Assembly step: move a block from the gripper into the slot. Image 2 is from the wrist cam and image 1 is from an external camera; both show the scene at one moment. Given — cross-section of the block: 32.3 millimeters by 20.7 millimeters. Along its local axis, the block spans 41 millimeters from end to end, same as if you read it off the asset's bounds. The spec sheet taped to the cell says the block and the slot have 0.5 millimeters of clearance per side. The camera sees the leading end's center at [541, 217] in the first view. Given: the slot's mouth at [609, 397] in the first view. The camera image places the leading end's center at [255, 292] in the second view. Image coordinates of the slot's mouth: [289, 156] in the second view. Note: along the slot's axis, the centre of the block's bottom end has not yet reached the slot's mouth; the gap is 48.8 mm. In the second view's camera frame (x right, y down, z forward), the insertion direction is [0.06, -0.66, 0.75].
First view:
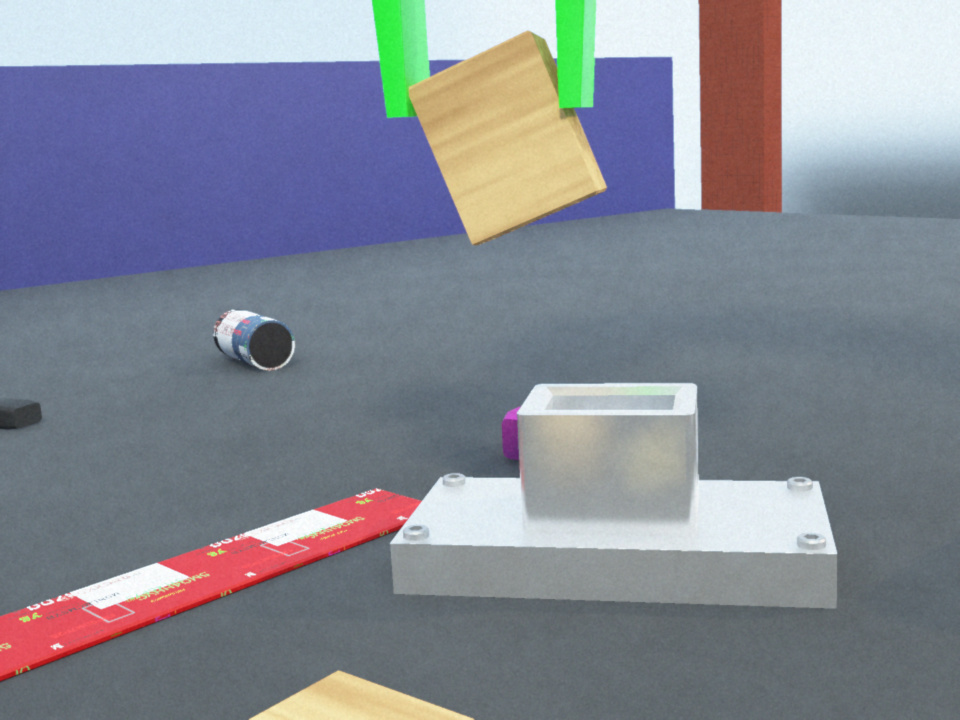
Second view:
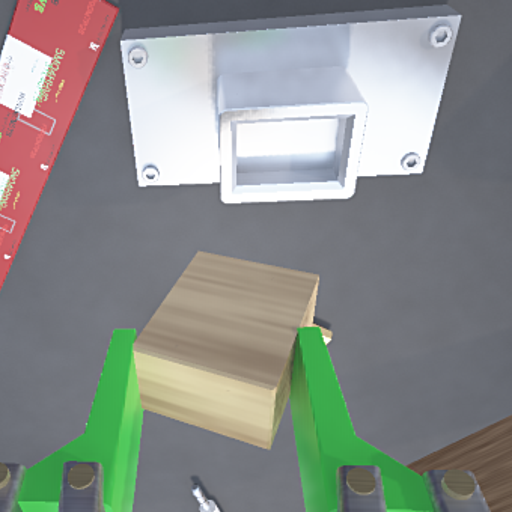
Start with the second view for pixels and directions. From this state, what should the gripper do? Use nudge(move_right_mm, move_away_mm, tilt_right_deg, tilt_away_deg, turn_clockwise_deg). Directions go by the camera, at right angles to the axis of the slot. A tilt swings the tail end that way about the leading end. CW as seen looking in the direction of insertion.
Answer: nudge(16.2, -12.2, 20, 6, -1)
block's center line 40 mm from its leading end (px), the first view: [477, 64]
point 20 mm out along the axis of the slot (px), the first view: [607, 322]
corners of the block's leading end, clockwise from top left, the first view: [476, 245], [595, 194], [605, 191], [493, 239]
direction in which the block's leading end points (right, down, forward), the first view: [0.39, 0.92, 0.08]
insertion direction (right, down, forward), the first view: [0.05, 0.98, 0.20]
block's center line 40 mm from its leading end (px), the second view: [201, 398]
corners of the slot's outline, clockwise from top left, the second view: [237, 126], [347, 120], [338, 184], [236, 188]
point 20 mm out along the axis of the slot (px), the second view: [297, 187]
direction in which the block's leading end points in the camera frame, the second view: [0.42, -0.59, 0.69]
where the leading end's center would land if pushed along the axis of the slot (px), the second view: [245, 199]
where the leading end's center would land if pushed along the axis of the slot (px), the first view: [549, 412]
